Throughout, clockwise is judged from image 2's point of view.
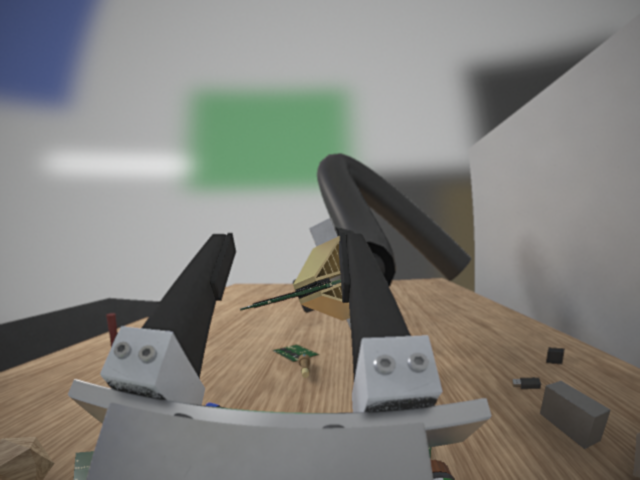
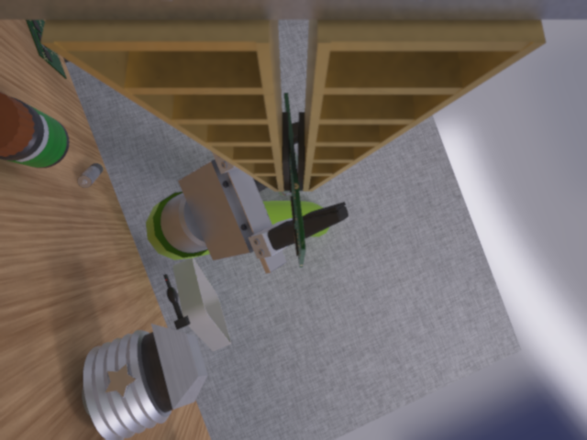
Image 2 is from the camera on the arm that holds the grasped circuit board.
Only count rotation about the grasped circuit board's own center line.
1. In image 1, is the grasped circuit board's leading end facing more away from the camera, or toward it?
toward

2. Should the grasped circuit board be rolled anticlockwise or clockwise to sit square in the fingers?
clockwise
